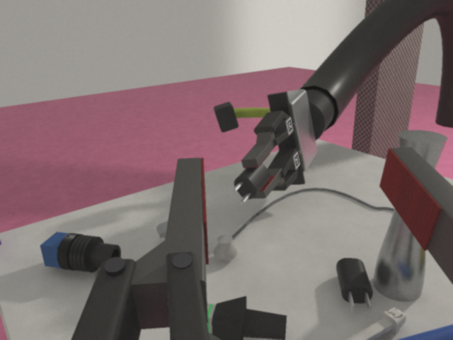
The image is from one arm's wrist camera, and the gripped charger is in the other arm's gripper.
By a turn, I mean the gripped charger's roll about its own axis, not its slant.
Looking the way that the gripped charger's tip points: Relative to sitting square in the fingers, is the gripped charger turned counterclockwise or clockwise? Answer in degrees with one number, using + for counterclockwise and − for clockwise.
-24
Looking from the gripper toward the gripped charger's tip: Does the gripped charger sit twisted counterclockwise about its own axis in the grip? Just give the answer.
no
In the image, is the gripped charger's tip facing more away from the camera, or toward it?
toward
